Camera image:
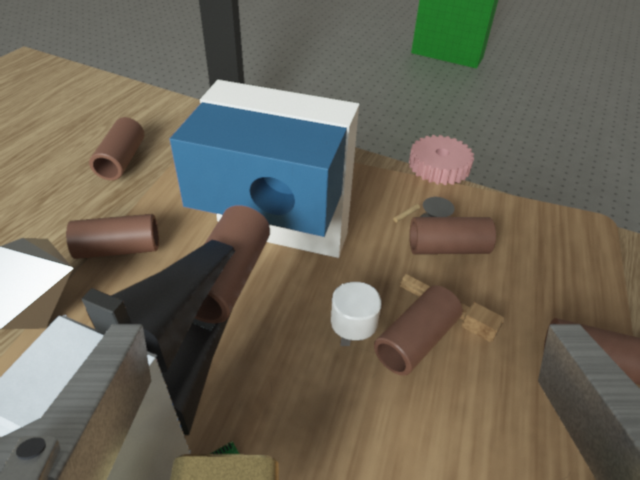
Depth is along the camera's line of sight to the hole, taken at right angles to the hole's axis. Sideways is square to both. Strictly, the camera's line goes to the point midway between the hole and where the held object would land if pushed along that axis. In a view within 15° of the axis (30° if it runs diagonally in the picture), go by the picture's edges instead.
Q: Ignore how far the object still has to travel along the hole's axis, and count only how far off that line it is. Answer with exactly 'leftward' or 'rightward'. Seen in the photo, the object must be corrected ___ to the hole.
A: rightward
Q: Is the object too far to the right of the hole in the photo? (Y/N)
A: N
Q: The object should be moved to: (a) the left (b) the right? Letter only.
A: b
